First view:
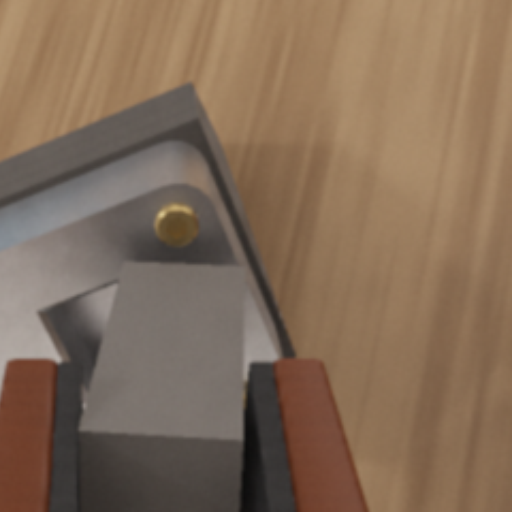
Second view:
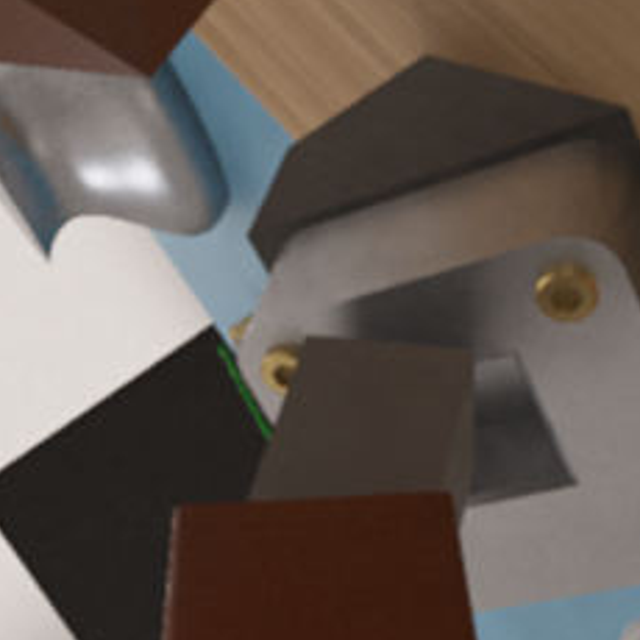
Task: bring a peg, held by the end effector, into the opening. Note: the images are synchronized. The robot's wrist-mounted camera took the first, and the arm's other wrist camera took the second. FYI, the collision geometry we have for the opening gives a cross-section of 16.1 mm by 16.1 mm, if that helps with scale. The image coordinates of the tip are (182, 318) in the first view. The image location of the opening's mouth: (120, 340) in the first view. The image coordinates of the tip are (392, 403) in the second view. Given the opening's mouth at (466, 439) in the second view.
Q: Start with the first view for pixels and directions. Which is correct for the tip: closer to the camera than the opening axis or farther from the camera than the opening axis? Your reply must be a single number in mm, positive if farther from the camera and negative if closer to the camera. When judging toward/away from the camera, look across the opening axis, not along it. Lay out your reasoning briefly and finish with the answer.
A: The first view: tip at (182, 318), opening at (120, 340)
The second view: tip at (392, 403), opening at (466, 439)
Let g be the gap along the axis, d the offset away from the first view's camera, and s the offset to the right in the first view
s ≈ 8.7 mm
In the first view it looks -3.2 mm out along the axis: 0.48 g + 0.88 d - 0.05 s = -3.2
In the second view it looks -2.0 mm out along the axis: 0.65 g - 0.14 d - 0.75 s = -2.0
Solving: g = 5.6 mm, d = -6.2 mm
So: -6.2

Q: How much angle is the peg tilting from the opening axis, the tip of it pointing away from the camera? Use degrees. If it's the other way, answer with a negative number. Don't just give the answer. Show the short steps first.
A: Tip at (182, 318)
30 mm back along its center line: (167, 438)
If it were straight, that would be at (193, 445)
The difference has a component of 6.1 px closer to the camera
At about 7.7 px/mm, that's 6.1 / 7.7 = 0.8 mm
Its back end leans asin(0.8 / 30) = 2° that way, so its tip points farther from the camera
So: 2

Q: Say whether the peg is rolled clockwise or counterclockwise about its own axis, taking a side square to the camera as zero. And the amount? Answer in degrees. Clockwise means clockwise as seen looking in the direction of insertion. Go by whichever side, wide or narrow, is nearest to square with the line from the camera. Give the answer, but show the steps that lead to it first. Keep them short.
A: Across its tip, its midline runs from (123, 315) to (242, 321)
Square to the camera, that would run from (124, 310) to (241, 326)
So it's rolled about 5° counterclockwise
So: 5 degrees counterclockwise

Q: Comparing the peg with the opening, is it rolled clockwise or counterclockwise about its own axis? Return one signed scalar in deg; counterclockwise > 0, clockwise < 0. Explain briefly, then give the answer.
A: Across its tip, its midline runs from (123, 315) to (242, 321)
Matched to the opening, that would run from (128, 336) to (238, 299)
So it's rolled about 23° clockwise
So: -23
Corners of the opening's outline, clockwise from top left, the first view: (44, 314), (151, 273), (194, 367), (91, 404)
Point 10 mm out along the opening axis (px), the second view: (452, 504)
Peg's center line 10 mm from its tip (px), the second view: (371, 478)
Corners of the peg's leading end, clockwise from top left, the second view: (306, 334), (474, 349), (474, 468), (319, 450)
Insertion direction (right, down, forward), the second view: [0.24, -0.65, 0.72]
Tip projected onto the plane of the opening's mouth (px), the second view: (402, 368)
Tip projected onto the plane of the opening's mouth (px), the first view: (180, 299)
